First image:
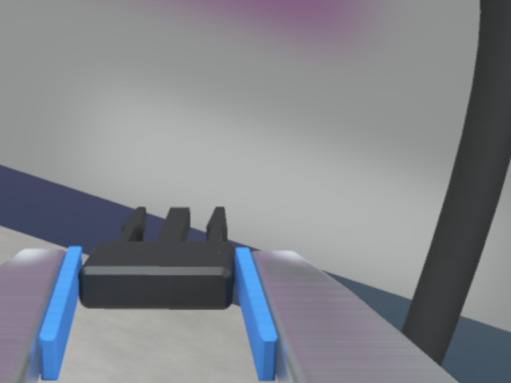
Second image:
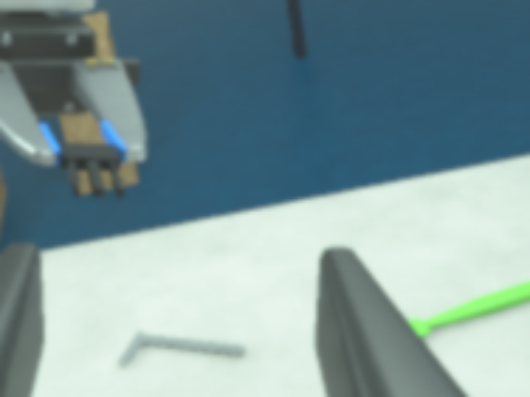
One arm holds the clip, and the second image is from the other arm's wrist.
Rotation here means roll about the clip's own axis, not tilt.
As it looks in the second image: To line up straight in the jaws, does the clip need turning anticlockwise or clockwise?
anticlockwise
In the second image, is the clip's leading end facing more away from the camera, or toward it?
toward
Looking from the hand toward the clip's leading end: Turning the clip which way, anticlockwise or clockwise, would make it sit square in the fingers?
clockwise
